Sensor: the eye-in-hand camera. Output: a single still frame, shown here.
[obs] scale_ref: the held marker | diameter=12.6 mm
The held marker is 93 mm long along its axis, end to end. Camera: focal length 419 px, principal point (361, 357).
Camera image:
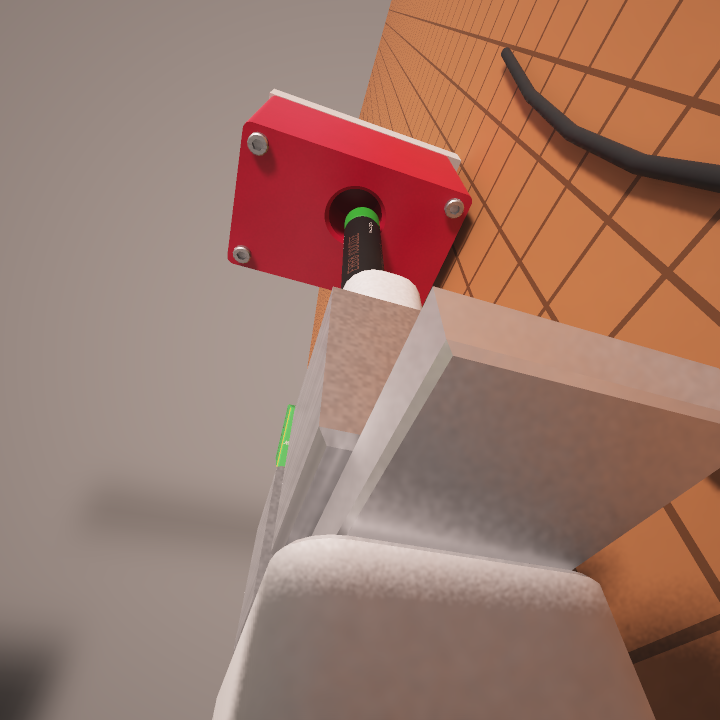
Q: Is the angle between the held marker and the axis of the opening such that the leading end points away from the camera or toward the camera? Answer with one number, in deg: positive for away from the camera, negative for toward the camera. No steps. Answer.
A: 0.1

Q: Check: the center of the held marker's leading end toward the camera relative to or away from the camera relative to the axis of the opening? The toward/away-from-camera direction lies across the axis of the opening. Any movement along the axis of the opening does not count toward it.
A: away
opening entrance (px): (355, 217)
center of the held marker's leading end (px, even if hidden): (362, 223)
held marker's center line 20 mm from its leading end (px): (362, 247)
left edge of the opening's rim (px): (328, 217)
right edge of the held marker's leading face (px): (376, 223)
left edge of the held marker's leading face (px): (347, 223)
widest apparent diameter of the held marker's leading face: 29 px
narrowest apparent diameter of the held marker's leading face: 28 px
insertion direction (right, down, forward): [0.00, -0.64, 0.77]
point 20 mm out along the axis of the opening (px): (354, 241)
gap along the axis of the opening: 0.2 mm
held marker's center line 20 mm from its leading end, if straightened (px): (362, 247)
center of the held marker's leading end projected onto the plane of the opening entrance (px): (362, 223)
